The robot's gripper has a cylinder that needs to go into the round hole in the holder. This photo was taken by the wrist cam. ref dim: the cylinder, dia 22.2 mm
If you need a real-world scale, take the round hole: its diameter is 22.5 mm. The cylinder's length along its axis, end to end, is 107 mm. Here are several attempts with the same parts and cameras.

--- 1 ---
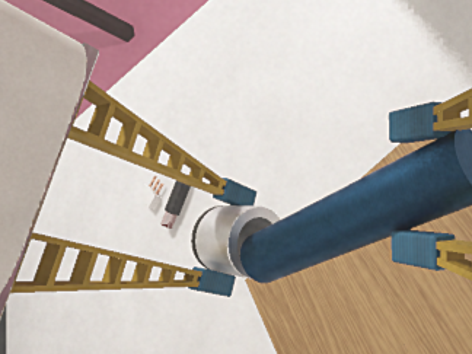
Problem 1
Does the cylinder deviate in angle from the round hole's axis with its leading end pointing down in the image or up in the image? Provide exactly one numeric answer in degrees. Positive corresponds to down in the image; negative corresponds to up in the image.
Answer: +20
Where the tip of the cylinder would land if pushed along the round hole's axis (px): (256, 257)

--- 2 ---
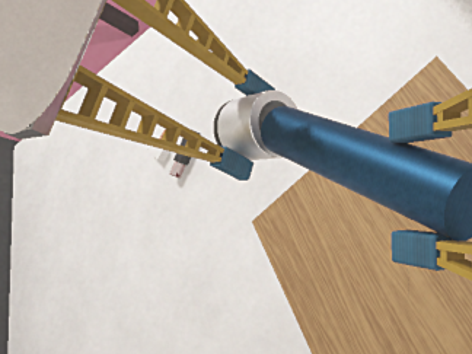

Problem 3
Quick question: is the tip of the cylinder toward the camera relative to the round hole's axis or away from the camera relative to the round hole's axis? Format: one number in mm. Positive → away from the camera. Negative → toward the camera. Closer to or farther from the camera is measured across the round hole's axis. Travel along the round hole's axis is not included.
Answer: -4.2

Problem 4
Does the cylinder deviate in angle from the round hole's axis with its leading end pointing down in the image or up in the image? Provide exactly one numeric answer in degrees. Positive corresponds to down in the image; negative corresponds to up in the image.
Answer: -15
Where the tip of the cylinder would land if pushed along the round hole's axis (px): (271, 131)

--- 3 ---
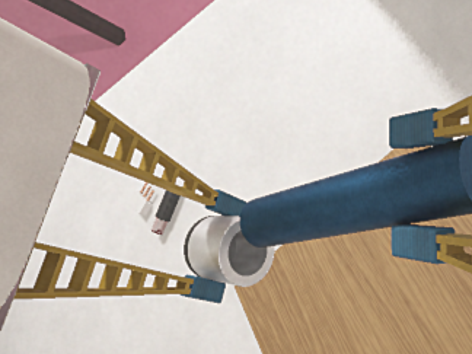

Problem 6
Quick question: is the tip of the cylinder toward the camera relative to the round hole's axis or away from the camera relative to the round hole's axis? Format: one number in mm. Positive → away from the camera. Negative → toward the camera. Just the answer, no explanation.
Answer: -4.2

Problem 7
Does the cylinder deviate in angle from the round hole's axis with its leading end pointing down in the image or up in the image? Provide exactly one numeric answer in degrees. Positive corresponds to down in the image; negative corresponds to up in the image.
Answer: +9
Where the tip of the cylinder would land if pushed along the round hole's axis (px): (244, 221)

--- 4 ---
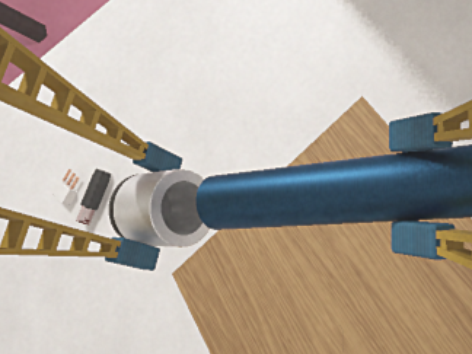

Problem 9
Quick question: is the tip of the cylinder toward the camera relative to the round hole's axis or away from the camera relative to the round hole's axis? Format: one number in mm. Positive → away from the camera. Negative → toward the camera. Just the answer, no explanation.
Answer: +5.9

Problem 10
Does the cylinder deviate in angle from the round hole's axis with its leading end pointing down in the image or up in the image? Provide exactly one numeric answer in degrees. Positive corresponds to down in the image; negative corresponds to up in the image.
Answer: +2
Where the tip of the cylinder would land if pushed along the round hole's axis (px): (196, 203)

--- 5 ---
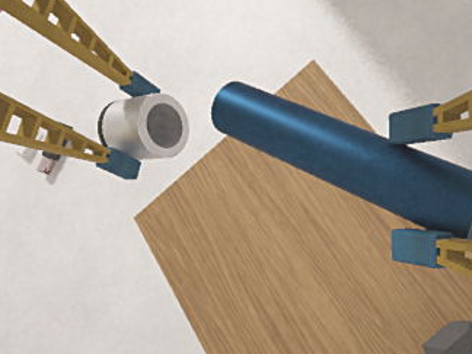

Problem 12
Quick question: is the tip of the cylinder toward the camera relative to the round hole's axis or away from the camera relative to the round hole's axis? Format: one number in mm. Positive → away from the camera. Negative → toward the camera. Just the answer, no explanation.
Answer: -13.7

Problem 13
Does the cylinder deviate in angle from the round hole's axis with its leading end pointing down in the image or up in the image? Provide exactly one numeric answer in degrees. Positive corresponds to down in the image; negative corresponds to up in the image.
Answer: -23
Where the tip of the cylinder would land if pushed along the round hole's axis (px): (140, 120)
